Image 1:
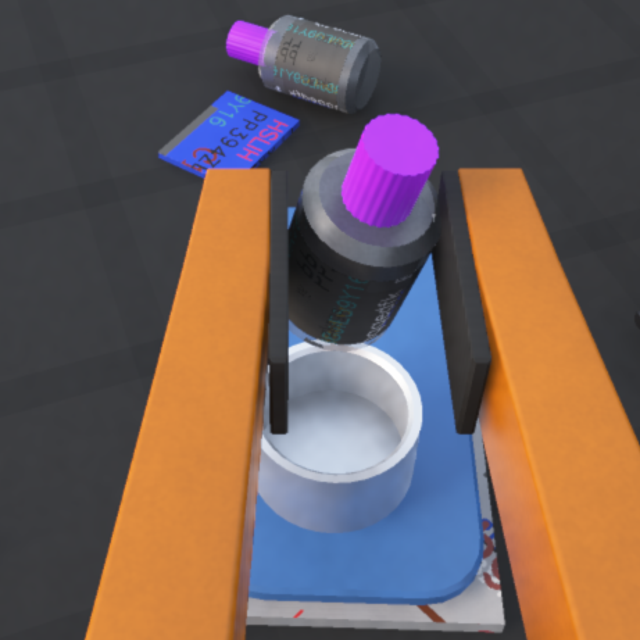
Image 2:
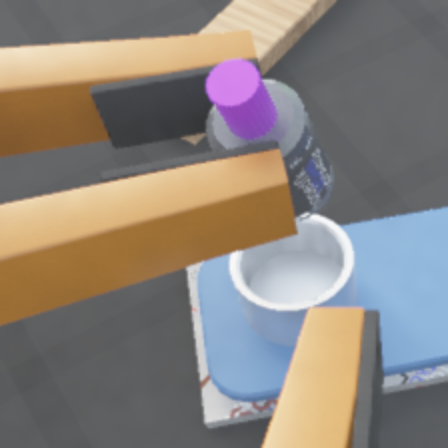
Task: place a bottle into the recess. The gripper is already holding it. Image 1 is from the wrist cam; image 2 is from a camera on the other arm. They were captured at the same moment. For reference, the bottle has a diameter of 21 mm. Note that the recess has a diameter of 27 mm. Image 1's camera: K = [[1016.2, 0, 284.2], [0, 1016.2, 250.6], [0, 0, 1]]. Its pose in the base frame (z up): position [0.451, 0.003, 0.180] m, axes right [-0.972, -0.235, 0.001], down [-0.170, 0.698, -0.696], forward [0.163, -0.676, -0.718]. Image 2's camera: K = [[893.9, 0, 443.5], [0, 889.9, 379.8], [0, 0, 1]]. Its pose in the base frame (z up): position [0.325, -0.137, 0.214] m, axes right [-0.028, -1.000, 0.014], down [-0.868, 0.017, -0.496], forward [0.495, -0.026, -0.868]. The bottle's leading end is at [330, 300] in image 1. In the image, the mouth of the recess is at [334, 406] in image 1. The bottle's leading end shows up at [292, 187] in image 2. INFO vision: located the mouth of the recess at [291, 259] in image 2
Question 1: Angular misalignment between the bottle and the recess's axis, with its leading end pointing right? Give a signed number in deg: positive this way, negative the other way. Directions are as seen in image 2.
10.1
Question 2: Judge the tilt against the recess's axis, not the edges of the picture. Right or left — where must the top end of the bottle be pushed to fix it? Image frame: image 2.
It must be pushed to the right.
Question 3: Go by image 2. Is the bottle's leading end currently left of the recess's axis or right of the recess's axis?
right
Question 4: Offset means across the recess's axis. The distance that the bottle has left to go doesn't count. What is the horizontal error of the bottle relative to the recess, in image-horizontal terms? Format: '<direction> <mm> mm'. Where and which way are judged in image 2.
right 3.6 mm
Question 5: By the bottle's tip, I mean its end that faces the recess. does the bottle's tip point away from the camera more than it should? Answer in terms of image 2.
yes
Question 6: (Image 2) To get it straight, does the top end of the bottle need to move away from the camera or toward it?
Away
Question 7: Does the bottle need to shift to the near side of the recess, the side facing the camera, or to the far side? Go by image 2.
near
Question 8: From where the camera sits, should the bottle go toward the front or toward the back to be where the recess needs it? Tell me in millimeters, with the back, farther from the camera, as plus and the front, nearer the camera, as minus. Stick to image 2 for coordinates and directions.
-1.5 mm
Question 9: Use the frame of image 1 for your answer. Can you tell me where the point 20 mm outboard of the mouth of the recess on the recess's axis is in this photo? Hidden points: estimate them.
[339, 336]
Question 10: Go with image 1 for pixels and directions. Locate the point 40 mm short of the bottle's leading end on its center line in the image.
[397, 151]
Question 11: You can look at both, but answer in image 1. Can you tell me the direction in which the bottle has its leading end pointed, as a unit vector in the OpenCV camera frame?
[-0.19, 0.54, 0.82]
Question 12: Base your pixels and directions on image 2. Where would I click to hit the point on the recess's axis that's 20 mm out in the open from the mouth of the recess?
[280, 208]
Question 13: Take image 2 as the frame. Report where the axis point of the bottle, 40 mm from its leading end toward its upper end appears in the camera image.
[235, 86]
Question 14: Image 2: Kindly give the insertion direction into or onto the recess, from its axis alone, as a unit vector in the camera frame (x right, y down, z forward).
[-0.01, 0.50, 0.87]
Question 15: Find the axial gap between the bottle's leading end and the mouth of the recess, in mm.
24.8 mm
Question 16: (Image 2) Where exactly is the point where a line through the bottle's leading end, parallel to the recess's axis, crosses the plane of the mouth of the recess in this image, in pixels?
[304, 252]
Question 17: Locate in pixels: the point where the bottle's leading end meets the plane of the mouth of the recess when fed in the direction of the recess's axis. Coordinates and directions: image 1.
[326, 389]
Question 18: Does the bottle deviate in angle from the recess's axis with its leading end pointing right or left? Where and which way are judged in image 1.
left
